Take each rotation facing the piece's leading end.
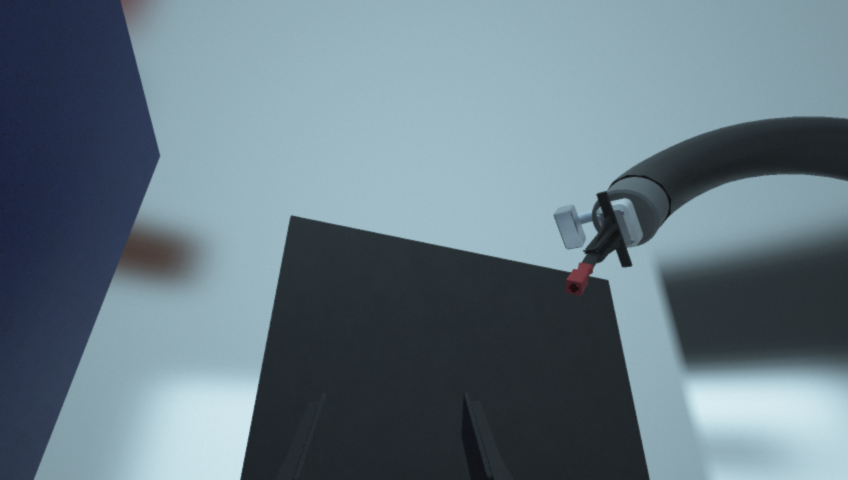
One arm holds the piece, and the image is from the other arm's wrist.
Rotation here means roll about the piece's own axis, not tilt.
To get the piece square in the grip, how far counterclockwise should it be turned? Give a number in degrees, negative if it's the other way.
22
